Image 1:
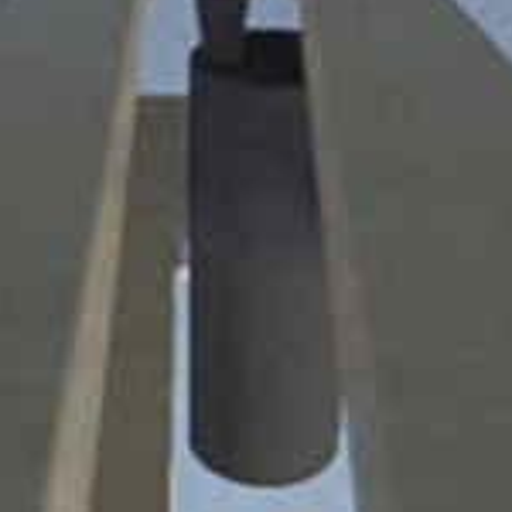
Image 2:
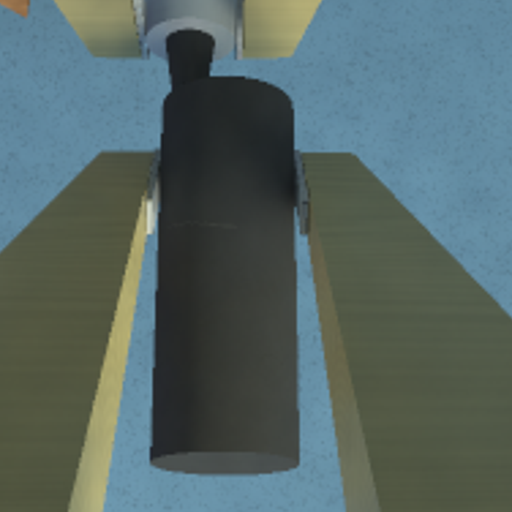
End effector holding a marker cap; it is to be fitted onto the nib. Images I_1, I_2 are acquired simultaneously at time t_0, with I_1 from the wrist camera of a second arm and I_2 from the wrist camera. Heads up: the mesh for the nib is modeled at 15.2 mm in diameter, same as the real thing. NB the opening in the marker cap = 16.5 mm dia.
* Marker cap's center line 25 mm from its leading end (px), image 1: (267, 247)
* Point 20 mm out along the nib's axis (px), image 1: (220, 210)
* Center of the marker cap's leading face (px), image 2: (227, 106)
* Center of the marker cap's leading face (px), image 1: (271, 56)
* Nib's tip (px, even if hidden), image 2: (188, 104)
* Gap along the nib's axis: 0 mm
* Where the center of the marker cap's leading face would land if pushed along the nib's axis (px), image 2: (227, 105)
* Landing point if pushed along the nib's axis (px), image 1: (271, 55)
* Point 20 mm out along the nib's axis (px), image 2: (185, 230)
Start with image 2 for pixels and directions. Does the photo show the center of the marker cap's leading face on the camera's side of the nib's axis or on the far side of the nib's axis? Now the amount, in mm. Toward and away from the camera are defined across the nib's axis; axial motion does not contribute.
0 mm
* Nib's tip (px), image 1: (221, 55)
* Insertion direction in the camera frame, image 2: [0.01, -0.92, 0.39]
